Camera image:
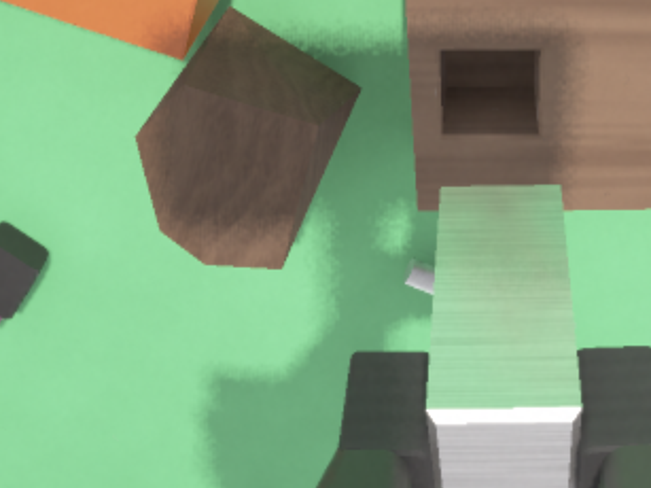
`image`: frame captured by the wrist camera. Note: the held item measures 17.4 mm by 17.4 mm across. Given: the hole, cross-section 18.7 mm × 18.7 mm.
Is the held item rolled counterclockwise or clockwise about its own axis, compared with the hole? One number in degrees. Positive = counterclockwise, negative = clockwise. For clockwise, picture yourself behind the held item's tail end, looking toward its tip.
0.9
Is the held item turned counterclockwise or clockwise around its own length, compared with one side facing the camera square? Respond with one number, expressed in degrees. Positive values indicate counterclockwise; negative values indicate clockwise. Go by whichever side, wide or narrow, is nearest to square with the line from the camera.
0.1
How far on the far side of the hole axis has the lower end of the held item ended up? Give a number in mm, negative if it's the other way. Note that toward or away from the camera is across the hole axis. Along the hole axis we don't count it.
-1.4
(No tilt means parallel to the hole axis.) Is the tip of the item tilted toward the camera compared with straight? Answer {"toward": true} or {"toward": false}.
{"toward": true}
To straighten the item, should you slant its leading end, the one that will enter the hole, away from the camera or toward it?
away
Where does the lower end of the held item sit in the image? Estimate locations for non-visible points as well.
[501, 227]
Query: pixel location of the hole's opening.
[490, 95]
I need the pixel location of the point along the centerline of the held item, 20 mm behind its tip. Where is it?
[502, 321]
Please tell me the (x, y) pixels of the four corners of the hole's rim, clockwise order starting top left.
[439, 51], [540, 51], [538, 136], [442, 137]
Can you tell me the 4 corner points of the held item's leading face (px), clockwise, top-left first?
[448, 187], [552, 186], [550, 263], [453, 265]
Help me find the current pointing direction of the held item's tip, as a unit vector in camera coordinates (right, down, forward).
[-0.01, -0.54, 0.84]
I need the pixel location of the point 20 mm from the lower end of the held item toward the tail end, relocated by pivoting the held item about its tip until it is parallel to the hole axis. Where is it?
[503, 318]
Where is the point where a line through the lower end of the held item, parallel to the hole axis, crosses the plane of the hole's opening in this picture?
[498, 88]
